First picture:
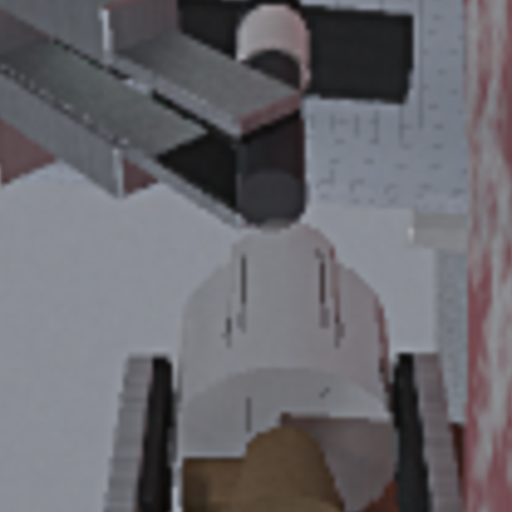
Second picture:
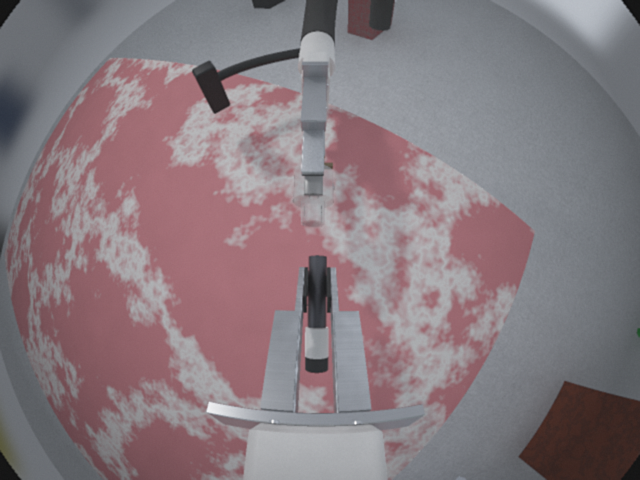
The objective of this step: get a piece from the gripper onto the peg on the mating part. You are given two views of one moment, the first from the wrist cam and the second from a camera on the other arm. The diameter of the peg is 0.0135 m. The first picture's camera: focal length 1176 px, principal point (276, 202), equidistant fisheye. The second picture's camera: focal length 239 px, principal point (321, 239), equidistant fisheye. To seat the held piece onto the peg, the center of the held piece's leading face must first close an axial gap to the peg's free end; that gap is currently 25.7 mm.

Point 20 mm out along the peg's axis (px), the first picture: (271, 264)
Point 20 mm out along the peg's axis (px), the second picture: (317, 230)
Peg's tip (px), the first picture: (271, 201)
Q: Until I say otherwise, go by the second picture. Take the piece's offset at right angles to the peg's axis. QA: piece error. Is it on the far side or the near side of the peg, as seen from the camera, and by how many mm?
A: Far side, 2.1 mm
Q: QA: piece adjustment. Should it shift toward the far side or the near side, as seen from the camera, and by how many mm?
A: Near side, 2.1 mm
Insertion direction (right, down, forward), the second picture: [-0.01, 0.97, -0.24]
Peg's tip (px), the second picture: (317, 256)
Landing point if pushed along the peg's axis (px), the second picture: (312, 257)
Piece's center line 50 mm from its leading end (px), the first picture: (284, 482)
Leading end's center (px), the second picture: (312, 224)
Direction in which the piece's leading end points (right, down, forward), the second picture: [-0.01, 0.97, -0.24]
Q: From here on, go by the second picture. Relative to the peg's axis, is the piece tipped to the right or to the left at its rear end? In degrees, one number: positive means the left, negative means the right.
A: 0.0
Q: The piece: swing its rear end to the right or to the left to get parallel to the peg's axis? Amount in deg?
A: 0.0°
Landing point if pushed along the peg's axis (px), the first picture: (282, 182)
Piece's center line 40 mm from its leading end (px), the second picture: (313, 178)
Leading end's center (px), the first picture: (282, 264)
